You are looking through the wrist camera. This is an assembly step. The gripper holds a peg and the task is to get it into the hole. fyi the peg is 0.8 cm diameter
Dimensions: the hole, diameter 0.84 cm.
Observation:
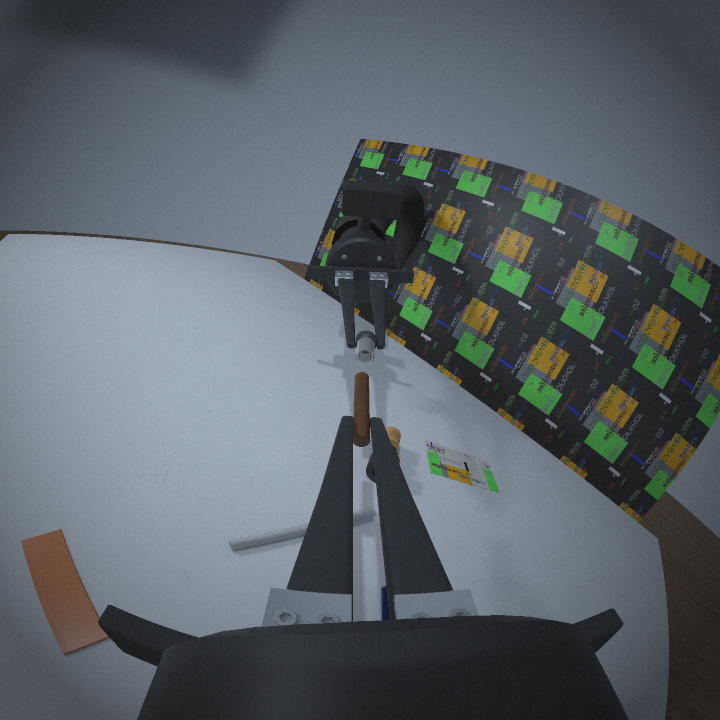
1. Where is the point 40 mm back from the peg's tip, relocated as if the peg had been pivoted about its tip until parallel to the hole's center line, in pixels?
[358, 422]
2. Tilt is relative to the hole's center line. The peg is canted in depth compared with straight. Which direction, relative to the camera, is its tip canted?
Toward the camera
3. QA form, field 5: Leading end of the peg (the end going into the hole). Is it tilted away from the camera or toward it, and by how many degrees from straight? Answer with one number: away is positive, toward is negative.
-7°
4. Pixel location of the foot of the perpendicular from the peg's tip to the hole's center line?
[363, 379]
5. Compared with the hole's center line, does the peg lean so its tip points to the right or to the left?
Left
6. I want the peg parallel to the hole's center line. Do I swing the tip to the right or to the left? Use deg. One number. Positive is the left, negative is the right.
-2
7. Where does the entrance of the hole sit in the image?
[365, 357]
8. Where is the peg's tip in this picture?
[361, 377]
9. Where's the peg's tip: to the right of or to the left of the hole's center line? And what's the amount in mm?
Left, 1 mm
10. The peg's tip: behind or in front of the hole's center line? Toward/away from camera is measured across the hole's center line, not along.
In front
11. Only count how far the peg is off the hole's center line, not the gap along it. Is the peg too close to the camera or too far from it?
Too close
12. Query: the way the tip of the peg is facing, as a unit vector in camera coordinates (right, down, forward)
[0.01, -0.58, 0.81]
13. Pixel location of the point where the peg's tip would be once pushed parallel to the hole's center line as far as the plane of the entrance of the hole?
[363, 355]
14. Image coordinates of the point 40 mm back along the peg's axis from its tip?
[361, 430]
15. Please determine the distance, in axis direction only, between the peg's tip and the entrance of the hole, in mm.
26 mm
